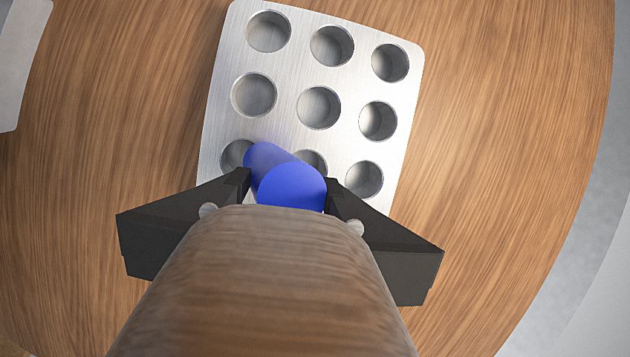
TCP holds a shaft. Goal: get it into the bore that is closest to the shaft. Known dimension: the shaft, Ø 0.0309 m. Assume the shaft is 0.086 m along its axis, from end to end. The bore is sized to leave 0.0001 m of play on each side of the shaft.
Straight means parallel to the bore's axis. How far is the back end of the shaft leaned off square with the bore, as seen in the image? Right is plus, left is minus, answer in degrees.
7°
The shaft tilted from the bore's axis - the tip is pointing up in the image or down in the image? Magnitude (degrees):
Down, 1°
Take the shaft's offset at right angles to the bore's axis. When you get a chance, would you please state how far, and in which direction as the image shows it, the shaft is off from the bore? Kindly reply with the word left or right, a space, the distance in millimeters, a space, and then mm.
right 16.0 mm
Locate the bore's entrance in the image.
(242, 161)
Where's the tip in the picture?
(264, 163)
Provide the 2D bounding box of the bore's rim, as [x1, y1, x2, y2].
[220, 139, 263, 181]
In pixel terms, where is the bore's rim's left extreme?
(221, 162)
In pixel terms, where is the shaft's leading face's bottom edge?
(265, 184)
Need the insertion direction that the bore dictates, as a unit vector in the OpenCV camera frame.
[-0.20, -0.25, 0.95]
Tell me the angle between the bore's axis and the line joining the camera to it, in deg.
12°
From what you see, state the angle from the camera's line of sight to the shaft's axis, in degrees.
13°
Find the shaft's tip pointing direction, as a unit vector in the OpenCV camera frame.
[-0.32, -0.21, 0.92]
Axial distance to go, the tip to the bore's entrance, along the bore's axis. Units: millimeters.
Hard to tell when looking along the axis: probably 0 to 14 mm. A look from the side would help.
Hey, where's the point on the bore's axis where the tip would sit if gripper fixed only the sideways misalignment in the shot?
(241, 162)
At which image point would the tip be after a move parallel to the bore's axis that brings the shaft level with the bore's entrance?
(264, 162)
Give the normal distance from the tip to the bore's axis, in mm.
16.1 mm
